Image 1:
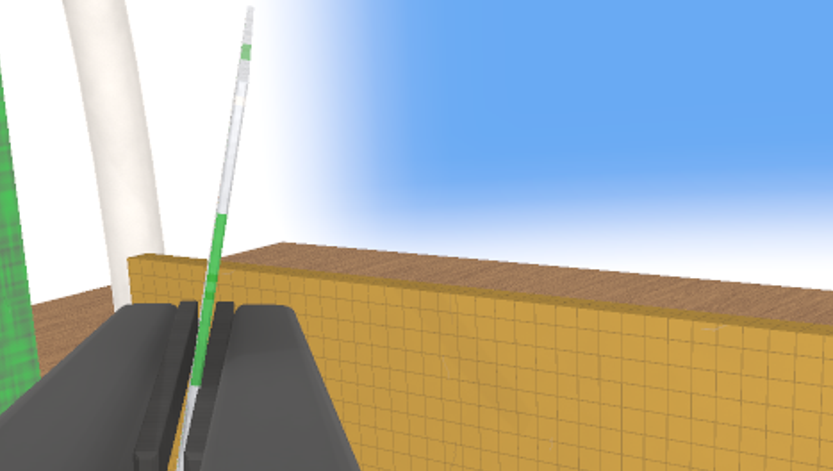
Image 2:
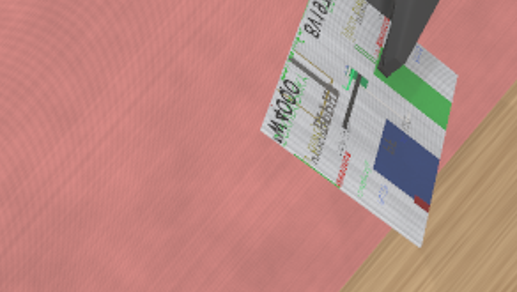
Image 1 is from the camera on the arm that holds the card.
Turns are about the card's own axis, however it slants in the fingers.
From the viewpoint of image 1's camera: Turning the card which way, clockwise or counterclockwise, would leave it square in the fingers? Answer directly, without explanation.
counterclockwise
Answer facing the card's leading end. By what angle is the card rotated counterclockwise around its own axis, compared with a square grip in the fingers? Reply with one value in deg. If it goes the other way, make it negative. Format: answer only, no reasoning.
9
